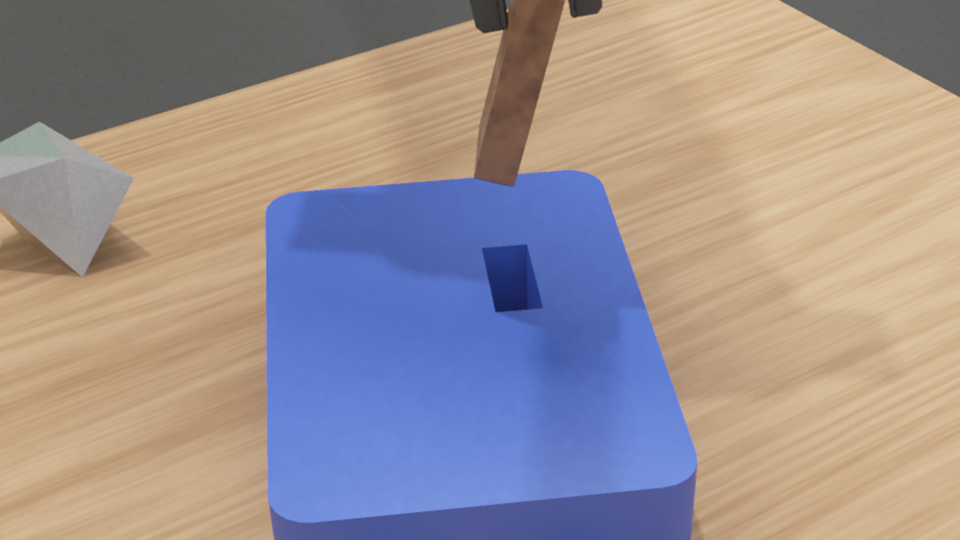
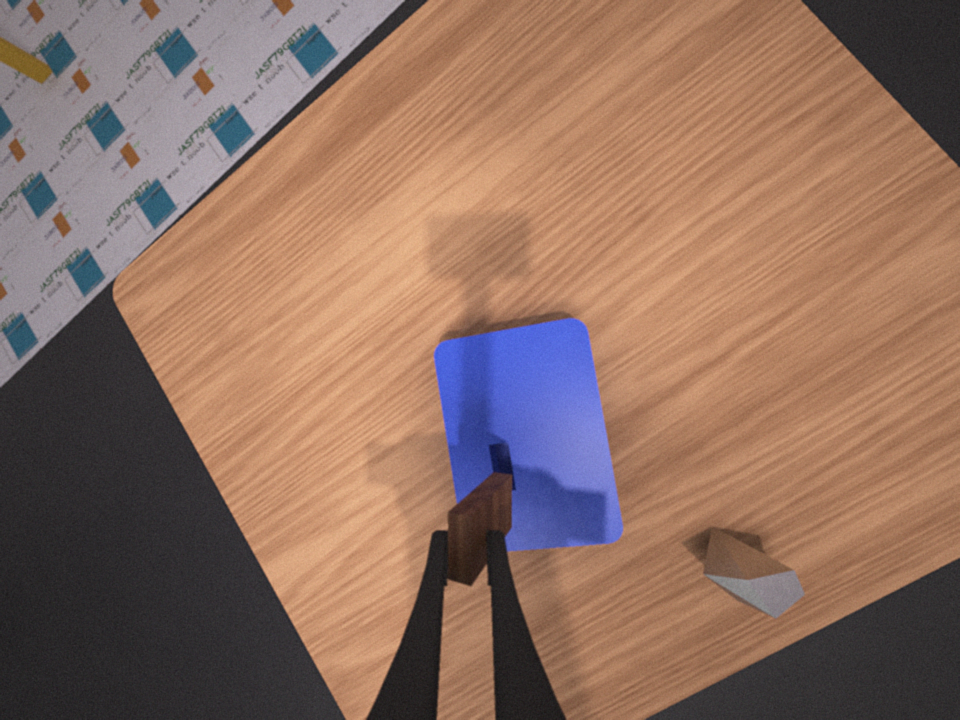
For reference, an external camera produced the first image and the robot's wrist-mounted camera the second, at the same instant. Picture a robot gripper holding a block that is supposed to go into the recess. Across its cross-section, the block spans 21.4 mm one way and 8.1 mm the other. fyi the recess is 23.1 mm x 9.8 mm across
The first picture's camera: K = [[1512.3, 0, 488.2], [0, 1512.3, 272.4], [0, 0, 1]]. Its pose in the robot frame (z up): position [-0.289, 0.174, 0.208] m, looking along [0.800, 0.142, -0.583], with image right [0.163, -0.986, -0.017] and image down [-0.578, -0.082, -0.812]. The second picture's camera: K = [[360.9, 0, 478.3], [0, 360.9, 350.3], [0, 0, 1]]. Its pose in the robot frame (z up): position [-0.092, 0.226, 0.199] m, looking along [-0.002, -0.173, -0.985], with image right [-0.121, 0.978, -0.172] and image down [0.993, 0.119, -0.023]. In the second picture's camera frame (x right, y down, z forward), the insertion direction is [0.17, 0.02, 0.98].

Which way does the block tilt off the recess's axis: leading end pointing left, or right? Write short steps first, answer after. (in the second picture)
Leading end at (503,498)
30 mm back along its center line: (473,533)
If it were straight, that would be at (493,533)
The difference has a component of 19.7 px left
At about 3.05 px/mm, that's 19.7 / 3.05 = 6.5 mm
Its back end leans asin(6.5 / 30) = 13° that way, so its leading end points right
=> Right

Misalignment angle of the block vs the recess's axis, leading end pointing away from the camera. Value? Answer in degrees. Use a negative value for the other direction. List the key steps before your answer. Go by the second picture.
Leading end at (503,498)
30 mm back along its center line: (473,533)
If it were straight, that would be at (493,533)
The difference has a component of 8.7 px away from the camera
At about 2.95 px/mm, that's 8.7 / 2.95 = 2.9 mm
Its back end leans asin(2.9 / 30) = 6° that way, so its leading end points toward the camera
=> -6

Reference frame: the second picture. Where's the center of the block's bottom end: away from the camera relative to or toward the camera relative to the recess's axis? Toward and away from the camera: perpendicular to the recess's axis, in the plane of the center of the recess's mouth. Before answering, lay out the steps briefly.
The second picture: leading end at (503,498), recess at (502,467)
The first picture: leading end at (495,157), recess at (511,277)
Let g be the gap along the axis, d the offset away from the second picture's camera, and s the offset to the right in the second picture
s ≈ 4.6 mm
In the second picture it looks 11.5 mm out along the axis: 0.3 g + 0.95 d - 0.04 s = 11.5
In the first picture it looks 24.1 mm out along the axis: 0.81 g + 0.55 d + 0.2 s = 24.1
Solving: g = 25.8 mm, d = 4.2 mm
=> Away

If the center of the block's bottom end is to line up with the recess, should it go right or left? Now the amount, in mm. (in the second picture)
4.6 mm left

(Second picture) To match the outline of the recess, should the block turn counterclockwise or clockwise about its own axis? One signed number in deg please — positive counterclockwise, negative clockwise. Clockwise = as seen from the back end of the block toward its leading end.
10

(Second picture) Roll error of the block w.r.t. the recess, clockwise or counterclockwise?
Clockwise
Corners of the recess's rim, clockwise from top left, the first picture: (481,247), (526,244), (543,308), (495,312)
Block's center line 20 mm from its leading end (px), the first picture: (518,69)
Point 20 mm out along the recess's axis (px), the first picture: (510,196)
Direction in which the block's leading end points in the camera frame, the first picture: [-0.22, 0.80, 0.55]
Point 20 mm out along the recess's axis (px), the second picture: (497,481)
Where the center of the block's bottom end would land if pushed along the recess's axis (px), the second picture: (508,478)
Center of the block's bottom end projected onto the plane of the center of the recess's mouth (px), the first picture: (497,262)

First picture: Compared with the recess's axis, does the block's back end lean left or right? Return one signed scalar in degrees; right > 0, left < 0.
14
